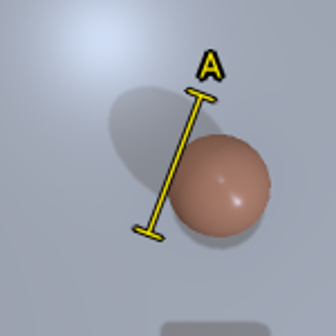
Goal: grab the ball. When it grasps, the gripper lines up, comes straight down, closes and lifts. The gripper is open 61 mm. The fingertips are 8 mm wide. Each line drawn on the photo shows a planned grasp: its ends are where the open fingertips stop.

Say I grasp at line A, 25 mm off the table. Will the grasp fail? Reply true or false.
true
